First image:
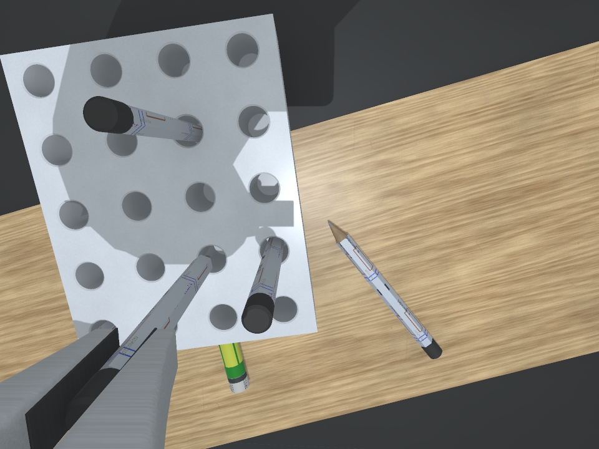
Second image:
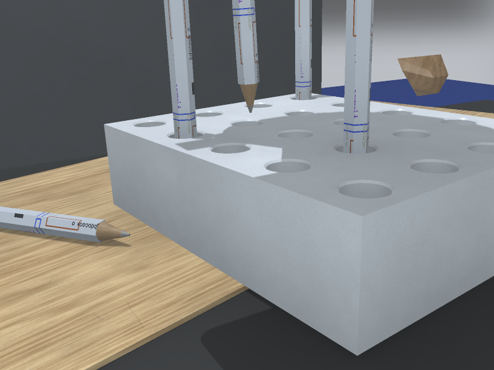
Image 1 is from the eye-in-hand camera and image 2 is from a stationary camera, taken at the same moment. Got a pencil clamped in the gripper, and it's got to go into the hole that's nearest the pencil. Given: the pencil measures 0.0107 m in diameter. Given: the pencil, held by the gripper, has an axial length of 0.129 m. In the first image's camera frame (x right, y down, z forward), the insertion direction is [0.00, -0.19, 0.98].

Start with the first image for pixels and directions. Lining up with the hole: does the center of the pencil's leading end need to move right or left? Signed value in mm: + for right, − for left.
0.1
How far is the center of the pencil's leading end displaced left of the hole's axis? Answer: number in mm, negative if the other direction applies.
0.1
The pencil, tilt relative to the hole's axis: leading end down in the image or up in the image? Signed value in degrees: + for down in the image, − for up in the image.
0
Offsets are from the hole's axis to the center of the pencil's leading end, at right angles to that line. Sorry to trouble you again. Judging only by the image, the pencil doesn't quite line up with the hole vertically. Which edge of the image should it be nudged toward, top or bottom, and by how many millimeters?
Bottom, 3.8 mm
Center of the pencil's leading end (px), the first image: (208, 256)
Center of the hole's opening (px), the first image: (211, 259)
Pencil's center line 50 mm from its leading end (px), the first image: (184, 288)
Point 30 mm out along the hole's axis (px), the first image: (197, 276)
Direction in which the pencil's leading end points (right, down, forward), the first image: [-0.04, -0.19, 0.98]
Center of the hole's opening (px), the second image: (247, 122)
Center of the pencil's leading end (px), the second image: (250, 112)
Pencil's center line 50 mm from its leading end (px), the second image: (243, 9)
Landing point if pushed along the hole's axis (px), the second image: (251, 123)
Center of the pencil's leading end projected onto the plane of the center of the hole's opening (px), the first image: (211, 253)
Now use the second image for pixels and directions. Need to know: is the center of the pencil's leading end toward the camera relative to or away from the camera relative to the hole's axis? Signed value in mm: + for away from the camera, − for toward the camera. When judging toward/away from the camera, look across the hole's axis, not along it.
-3.2
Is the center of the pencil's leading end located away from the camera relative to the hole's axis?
No
